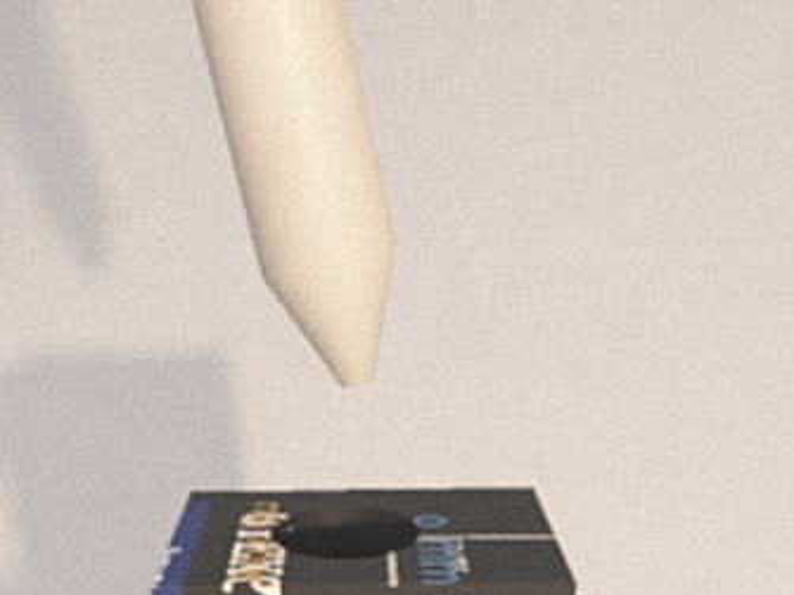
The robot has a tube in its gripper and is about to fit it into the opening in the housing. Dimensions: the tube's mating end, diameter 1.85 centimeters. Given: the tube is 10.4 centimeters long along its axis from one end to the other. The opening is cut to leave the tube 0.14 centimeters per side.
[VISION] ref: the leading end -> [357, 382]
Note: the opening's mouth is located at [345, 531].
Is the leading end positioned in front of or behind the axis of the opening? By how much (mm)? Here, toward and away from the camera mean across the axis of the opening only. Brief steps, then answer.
Leading end at [357, 382], opening at [345, 531]
Gap along the axis ≈ 20.7 mm
Pushed straight in, it lands at [359, 524]
Its miss has a component of 7.0 px away from the viewer
Scale that way ≈ 2.45 px/mm
Offset = 7.0 / 2.45 = 2.9 mm
Answer: behind, 2.9 mm
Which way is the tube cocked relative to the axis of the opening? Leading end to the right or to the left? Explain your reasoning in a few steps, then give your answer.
Leading end at [357, 382]
30 mm back along its center line: [304, 155]
If it were straight, that would be at [355, 149]
The difference has a component of 51.1 px to the left
At about 7.82 px/mm, that's 51.1 / 7.82 = 6.5 mm
Its back end leans asin(6.5 / 30) = 13° that way, so its leading end points to the right
Answer: right
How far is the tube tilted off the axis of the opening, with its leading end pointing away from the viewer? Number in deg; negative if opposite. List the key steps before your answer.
If it were straight, the tube would be seen about 77° from end-on
It's seen about 81° from end-on
Its back end leans 81 - 77 = 4° away from the viewer, so its leading end points toward the viewer
Answer: -4
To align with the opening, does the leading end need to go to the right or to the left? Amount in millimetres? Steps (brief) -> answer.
Leading end at [357, 382], opening at [345, 531]
Gap along the axis ≈ 20.7 mm
Pushed straight in, it lands at [359, 524]
Its miss has a component of 14.2 px to the right
Scale that way ≈ 7.02 px/mm
Offset = 14.2 / 7.02 = 2.0 mm
Answer: left, 2.0 mm
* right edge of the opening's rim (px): [420, 530]
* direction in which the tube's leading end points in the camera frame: [0.24, 0.93, 0.29]
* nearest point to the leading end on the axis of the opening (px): [342, 387]
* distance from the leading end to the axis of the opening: 3.5 mm
